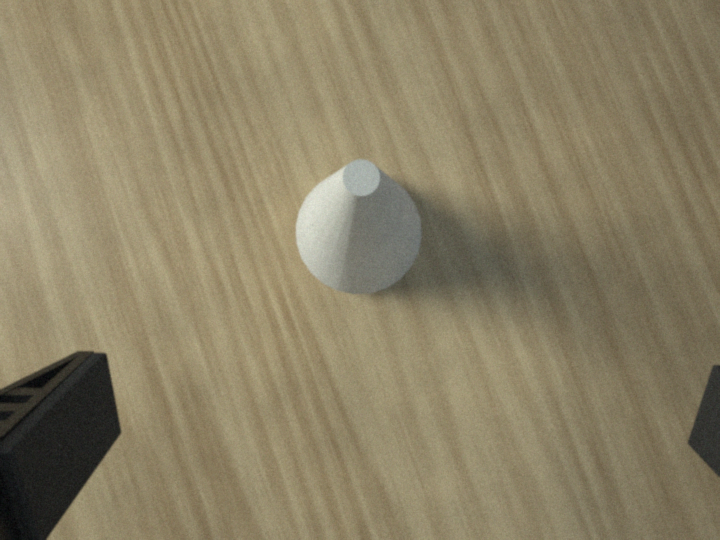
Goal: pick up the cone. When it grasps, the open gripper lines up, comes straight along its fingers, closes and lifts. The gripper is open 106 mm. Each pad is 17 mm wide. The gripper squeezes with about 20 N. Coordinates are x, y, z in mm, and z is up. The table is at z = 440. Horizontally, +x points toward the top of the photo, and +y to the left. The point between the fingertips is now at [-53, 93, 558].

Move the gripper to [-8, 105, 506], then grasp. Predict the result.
It's held firmly, and lifts cleanly.

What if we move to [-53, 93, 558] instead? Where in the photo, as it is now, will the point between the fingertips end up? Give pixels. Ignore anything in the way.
[408, 398]

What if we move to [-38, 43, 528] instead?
[591, 314]

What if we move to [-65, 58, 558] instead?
[599, 470]
